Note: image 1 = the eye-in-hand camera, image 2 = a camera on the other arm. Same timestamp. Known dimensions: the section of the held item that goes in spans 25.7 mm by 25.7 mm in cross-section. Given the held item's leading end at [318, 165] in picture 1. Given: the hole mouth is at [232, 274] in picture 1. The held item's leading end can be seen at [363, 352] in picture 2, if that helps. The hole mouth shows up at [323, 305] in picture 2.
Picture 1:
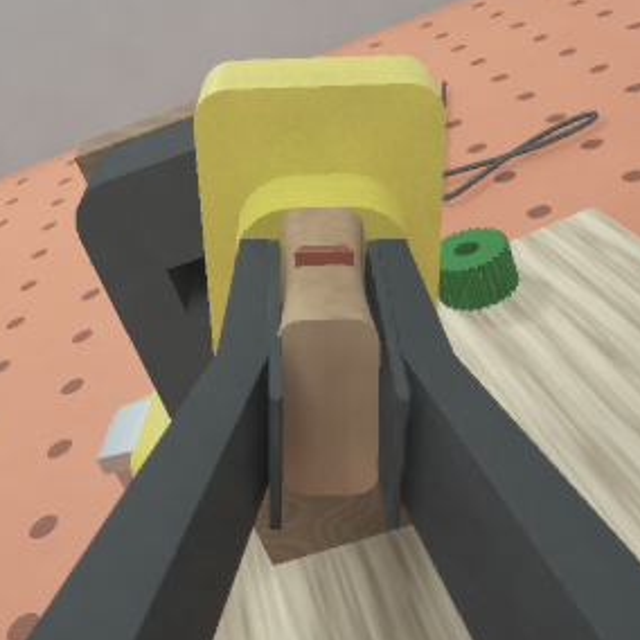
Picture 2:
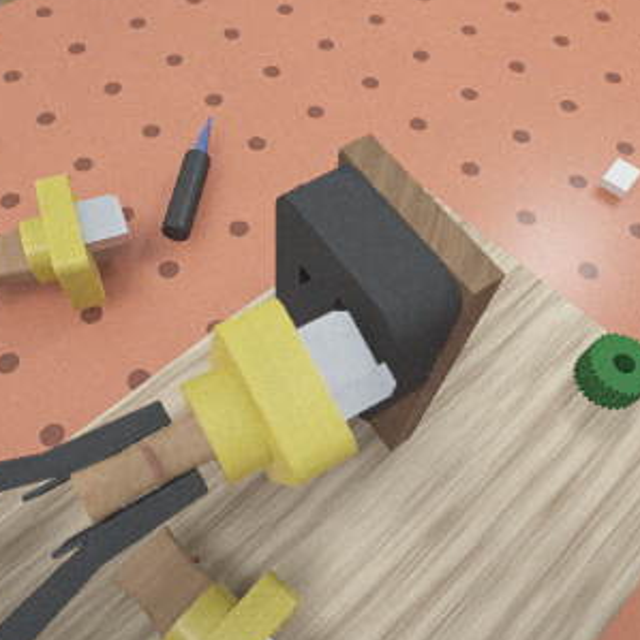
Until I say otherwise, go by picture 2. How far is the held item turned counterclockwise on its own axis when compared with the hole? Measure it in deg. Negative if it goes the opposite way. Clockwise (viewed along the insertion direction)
-18
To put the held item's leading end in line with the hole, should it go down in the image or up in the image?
up
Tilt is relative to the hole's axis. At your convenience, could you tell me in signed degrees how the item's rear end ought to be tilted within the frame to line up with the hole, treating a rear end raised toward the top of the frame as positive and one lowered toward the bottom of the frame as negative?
-3°
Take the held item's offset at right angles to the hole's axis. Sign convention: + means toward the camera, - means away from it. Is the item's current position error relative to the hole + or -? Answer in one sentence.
The error is +.
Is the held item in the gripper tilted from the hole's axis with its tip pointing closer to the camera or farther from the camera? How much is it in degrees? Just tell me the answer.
3 deg closer
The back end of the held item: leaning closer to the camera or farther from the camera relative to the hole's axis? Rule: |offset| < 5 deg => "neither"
neither
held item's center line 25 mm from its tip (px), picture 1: [320, 221]
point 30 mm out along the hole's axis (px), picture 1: [229, 347]
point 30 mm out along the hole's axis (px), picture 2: [241, 351]
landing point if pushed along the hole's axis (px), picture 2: [384, 339]
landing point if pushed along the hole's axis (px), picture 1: [315, 153]
